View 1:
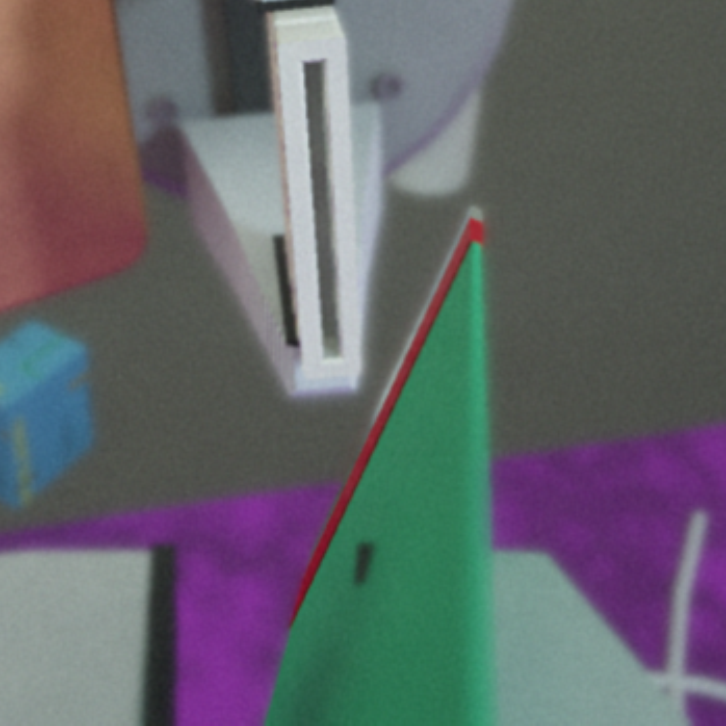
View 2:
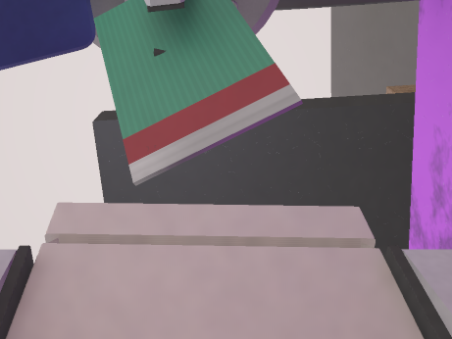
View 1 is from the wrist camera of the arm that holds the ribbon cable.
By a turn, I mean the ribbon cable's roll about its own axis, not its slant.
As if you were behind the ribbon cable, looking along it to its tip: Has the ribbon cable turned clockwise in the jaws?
yes
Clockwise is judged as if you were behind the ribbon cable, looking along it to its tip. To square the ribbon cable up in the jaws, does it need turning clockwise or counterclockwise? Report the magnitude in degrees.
20.5 degrees counterclockwise
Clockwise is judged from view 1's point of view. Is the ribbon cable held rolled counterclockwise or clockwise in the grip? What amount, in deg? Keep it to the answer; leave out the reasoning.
20.5 degrees clockwise
